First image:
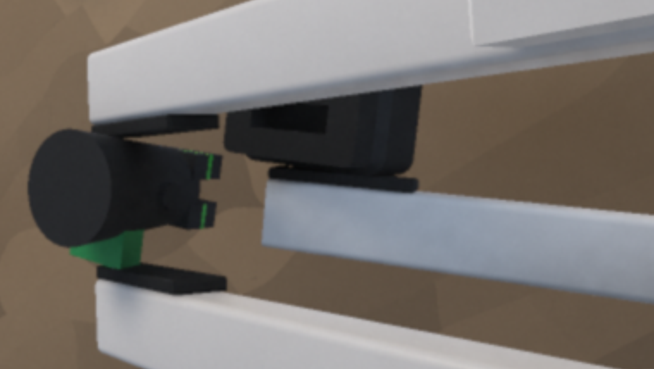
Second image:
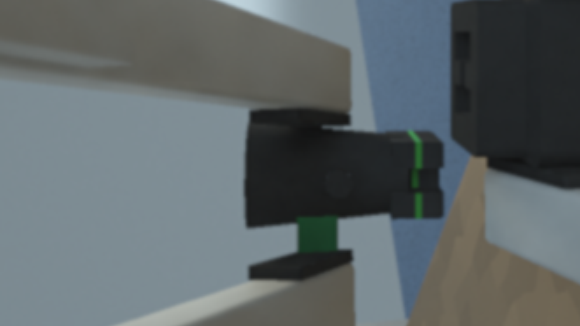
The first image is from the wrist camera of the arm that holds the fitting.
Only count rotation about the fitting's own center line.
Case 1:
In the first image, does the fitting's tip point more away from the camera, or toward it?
away
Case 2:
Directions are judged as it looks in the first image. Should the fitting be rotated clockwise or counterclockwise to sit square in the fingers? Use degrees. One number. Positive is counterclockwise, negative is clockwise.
10
